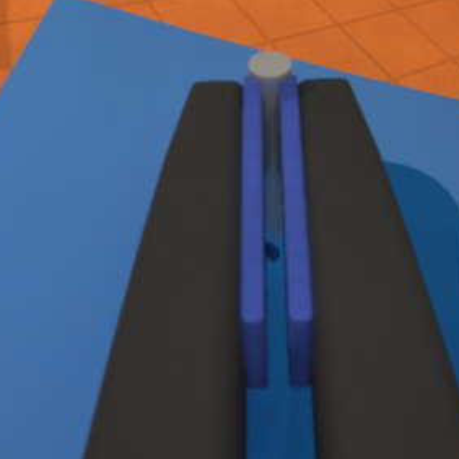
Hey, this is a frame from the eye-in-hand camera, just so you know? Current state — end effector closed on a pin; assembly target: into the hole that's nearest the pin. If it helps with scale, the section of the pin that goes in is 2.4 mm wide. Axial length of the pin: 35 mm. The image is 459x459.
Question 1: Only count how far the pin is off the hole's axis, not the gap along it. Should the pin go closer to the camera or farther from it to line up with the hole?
Farther
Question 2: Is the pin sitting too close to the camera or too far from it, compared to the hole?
Too close
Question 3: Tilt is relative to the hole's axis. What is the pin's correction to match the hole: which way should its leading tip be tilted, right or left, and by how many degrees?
Left, 15 degrees
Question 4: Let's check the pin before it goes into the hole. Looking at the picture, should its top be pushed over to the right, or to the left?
Right
